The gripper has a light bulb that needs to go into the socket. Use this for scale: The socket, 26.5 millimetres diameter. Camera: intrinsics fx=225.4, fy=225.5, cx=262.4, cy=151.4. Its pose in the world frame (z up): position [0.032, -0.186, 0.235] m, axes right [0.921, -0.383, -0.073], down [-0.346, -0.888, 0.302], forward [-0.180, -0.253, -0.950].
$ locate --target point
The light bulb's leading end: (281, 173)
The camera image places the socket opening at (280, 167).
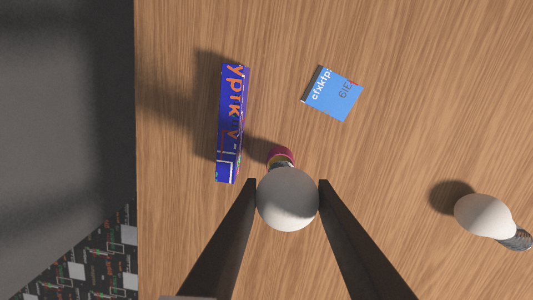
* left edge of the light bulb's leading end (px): (268, 173)
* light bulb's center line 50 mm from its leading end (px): (286, 195)
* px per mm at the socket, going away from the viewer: 0.9
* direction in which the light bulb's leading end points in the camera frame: [0.01, -0.22, 0.97]
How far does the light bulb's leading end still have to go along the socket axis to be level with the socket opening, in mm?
Can't tell exactly at this size: about 14 to 38 mm. A closer look would help.
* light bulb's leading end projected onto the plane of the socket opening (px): (281, 165)
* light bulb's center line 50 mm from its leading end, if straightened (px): (281, 201)
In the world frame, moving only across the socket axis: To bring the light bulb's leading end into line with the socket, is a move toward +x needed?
no
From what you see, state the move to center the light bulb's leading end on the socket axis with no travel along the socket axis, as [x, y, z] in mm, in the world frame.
[-2.0, -1.9, 0.0]
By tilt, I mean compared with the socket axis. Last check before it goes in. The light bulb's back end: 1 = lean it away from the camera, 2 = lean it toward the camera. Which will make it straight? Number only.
1
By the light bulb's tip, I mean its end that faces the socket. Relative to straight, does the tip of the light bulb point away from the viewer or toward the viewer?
away
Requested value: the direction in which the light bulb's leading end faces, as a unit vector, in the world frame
[-0.09, -0.05, -0.99]
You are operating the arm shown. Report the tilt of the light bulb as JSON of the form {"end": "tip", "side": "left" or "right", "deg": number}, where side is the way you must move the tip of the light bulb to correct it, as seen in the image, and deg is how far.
{"end": "tip", "side": "right", "deg": 4}
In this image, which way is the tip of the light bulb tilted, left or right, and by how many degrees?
Left, 4 degrees
